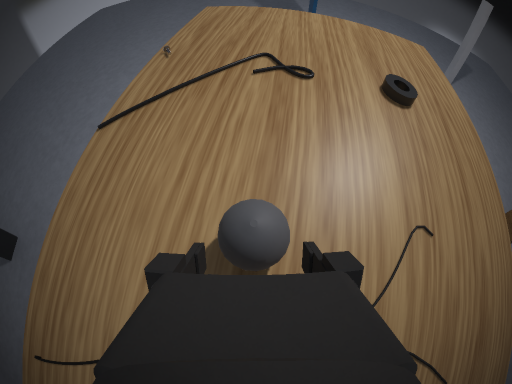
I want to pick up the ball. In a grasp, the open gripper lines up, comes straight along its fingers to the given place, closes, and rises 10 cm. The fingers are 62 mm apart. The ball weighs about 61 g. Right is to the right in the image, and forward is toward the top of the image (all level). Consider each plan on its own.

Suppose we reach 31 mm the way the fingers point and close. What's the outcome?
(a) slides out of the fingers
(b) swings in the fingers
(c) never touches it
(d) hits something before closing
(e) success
e

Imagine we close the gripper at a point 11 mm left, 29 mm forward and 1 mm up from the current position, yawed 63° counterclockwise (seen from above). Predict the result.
The fingers miss it, and close on air.

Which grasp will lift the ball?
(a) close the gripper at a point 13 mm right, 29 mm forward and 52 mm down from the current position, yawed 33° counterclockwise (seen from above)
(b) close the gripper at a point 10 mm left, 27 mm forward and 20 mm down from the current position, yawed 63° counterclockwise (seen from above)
(b)

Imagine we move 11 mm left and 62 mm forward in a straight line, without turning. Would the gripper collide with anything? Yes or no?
No

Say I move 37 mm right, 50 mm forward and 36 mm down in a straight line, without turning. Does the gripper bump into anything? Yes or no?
Yes

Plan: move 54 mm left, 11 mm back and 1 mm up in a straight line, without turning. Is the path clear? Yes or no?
Yes

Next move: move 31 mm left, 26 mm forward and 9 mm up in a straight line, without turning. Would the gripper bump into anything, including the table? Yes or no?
No
